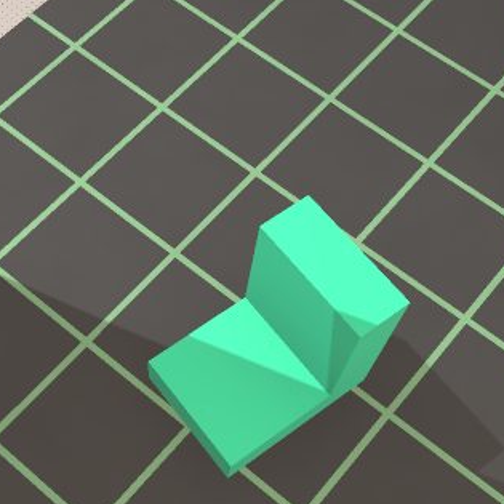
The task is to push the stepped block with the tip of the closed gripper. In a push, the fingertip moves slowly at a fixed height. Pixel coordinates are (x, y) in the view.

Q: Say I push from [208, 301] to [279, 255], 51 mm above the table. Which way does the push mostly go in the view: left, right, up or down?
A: right

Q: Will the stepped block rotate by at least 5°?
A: Yes
